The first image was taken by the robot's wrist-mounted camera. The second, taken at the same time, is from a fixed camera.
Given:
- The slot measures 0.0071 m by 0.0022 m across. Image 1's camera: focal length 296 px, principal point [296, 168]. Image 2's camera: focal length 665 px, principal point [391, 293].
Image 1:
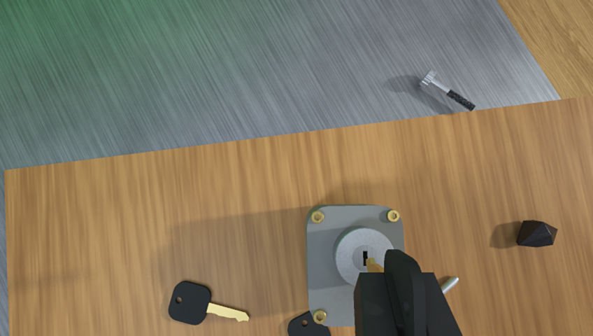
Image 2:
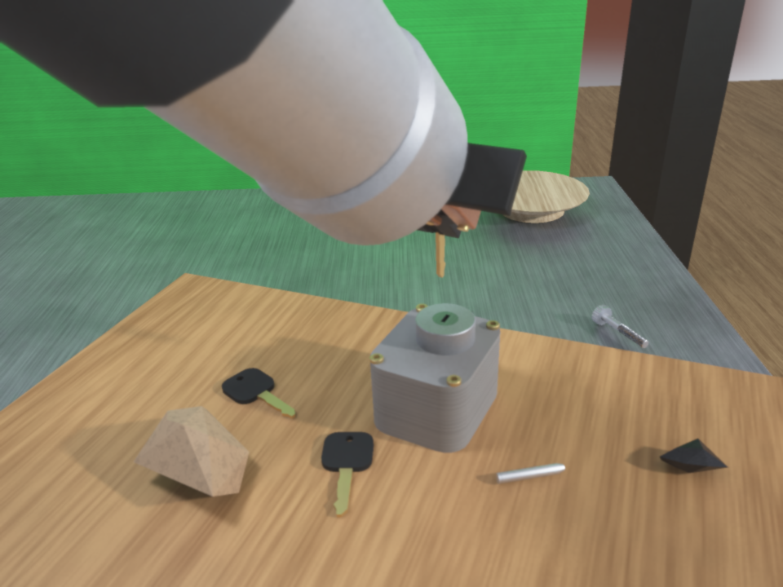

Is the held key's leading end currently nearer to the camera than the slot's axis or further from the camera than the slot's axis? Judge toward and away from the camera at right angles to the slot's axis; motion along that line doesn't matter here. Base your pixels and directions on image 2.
Further

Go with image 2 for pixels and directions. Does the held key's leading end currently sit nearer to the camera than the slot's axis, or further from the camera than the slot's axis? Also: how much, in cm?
0.42 cm further

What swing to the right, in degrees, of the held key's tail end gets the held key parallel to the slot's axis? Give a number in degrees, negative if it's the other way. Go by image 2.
1

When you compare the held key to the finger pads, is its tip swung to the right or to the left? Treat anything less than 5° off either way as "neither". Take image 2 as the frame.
neither

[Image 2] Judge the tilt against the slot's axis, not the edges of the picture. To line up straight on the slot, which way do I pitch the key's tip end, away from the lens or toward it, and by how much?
Toward the lens, 2°

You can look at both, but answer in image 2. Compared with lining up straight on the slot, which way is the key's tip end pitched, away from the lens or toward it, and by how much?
Away from the lens, 2°
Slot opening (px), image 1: [365, 258]
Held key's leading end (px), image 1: [368, 261]
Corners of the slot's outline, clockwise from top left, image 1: [362, 250], [367, 250], [368, 265], [363, 265]
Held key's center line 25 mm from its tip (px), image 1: [386, 281]
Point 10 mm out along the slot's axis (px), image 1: [370, 262]
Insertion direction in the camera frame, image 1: [0.00, 0.10, 1.00]
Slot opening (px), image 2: [445, 318]
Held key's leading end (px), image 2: [441, 276]
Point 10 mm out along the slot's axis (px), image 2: [445, 300]
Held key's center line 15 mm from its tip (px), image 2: [440, 248]
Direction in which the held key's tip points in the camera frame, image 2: [0.06, 0.84, 0.54]
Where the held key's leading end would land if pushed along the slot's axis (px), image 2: [441, 313]
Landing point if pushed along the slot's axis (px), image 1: [357, 251]

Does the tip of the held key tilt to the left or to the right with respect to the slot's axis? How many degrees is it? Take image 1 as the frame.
0°
